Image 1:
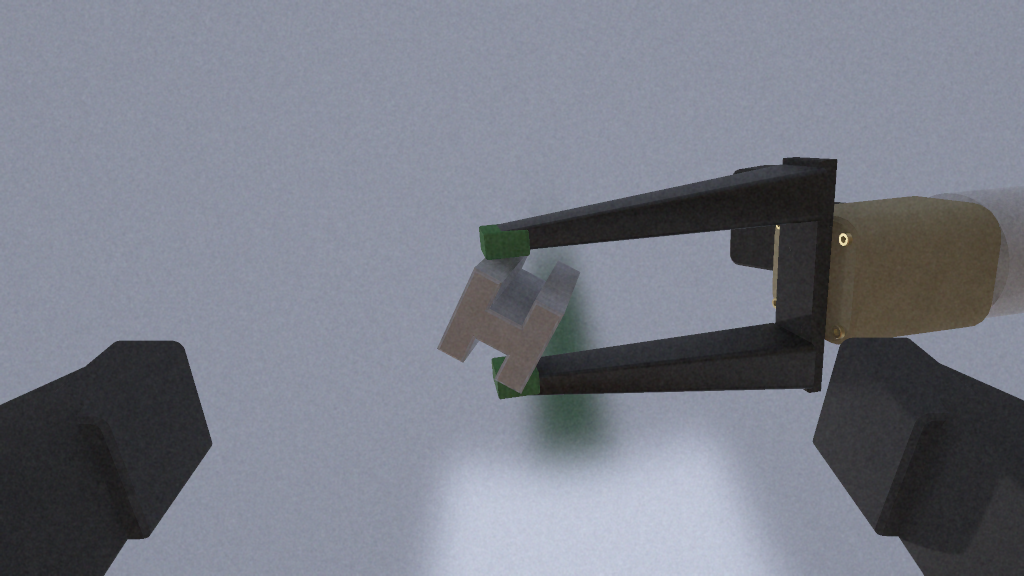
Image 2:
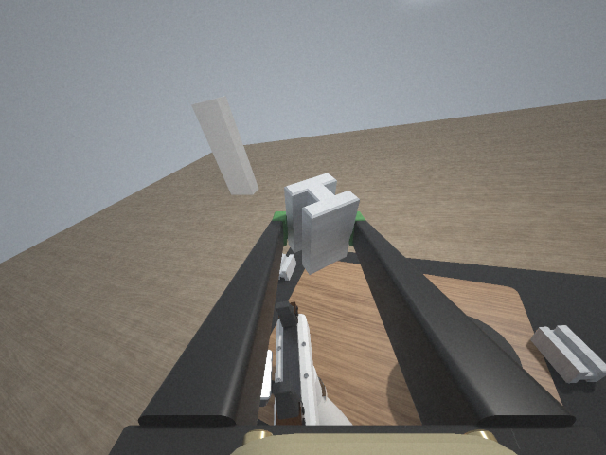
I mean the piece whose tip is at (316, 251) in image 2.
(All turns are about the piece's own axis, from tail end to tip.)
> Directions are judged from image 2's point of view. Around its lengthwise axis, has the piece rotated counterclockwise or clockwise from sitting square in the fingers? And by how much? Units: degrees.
counterclockwise, 30°

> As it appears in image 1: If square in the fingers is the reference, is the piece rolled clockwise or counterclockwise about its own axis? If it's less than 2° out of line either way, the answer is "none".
clockwise

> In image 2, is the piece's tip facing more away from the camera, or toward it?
away
